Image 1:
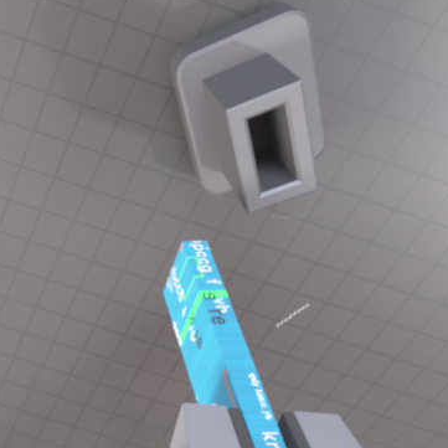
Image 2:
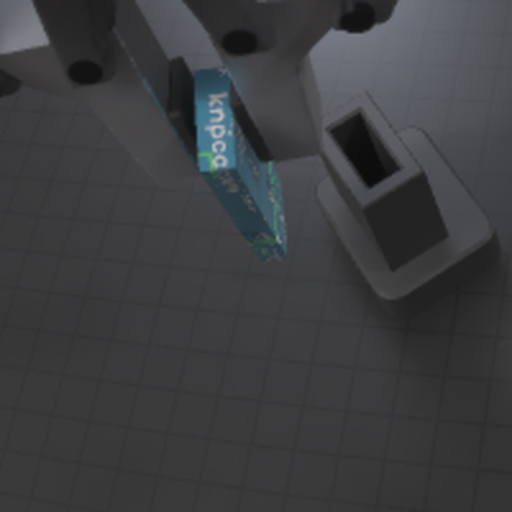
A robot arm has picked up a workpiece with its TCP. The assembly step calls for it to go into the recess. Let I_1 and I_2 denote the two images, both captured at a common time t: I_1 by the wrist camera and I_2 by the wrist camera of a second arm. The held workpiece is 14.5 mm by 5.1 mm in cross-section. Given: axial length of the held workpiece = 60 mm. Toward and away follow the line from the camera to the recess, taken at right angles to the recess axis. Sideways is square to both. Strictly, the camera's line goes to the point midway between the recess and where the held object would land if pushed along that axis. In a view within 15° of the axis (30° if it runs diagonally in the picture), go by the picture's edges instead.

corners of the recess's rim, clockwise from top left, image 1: [247, 120], [285, 105], [298, 181], [262, 194]
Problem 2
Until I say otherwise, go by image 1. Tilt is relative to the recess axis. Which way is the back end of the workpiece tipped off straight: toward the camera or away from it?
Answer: The back end is tipped away from the camera.
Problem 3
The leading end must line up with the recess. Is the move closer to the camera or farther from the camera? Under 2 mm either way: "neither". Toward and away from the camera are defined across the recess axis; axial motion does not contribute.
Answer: closer
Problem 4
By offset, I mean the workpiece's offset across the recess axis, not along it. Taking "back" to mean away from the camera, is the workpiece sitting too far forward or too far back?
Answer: too far back
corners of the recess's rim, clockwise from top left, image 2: [328, 128], [359, 110], [399, 167], [368, 187]
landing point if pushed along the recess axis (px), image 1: [174, 241]
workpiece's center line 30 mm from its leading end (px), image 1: [221, 375]
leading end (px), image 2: [270, 220]
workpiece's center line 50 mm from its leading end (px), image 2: [225, 139]
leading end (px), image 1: [184, 267]
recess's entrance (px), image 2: [363, 147]
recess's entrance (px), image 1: [273, 151]
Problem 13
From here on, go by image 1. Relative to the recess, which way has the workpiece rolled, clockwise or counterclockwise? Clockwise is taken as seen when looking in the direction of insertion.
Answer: clockwise
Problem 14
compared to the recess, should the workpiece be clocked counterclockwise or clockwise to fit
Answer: counterclockwise
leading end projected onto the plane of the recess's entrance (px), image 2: [291, 255]
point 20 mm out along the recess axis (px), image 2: [339, 90]
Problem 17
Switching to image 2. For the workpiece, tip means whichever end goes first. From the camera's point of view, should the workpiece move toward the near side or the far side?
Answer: Toward the far side.
